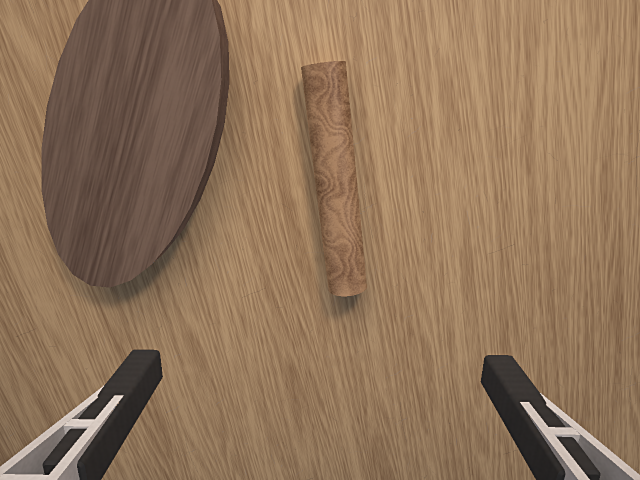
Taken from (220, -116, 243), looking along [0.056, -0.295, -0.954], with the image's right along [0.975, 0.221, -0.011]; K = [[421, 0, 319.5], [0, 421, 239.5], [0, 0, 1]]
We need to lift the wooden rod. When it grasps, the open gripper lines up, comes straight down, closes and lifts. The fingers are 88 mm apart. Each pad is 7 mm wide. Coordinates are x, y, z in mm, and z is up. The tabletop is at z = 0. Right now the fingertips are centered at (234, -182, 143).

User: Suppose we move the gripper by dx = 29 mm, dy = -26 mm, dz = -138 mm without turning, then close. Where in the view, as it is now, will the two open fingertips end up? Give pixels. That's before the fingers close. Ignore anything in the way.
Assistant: (287, 278) and (432, 280)

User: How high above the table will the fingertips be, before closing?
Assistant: 5 mm

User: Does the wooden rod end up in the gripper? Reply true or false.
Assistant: true
